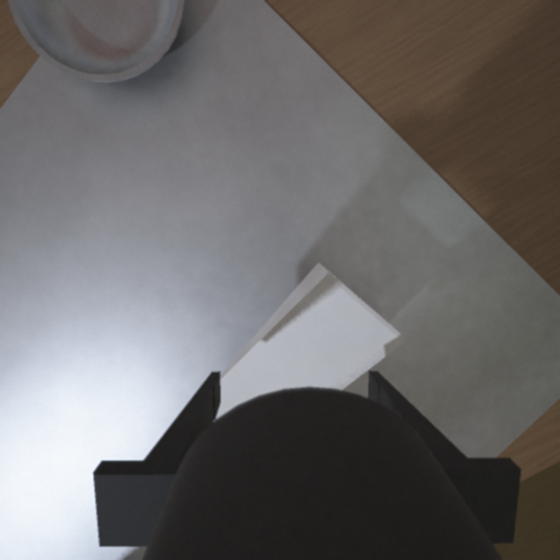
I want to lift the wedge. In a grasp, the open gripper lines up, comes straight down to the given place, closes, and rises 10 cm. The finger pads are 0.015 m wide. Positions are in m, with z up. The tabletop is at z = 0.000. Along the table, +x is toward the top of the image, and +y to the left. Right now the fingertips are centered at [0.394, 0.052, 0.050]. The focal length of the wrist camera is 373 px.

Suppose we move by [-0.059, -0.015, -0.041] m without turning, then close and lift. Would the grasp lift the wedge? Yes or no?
No

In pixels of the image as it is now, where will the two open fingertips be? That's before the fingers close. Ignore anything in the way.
[258, 449] and [373, 448]

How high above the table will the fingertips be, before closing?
0.009 m

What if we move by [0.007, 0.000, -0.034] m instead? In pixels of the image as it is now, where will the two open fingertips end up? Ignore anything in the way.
[229, 347] and [353, 346]

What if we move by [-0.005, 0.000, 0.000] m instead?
[221, 397] and [367, 396]
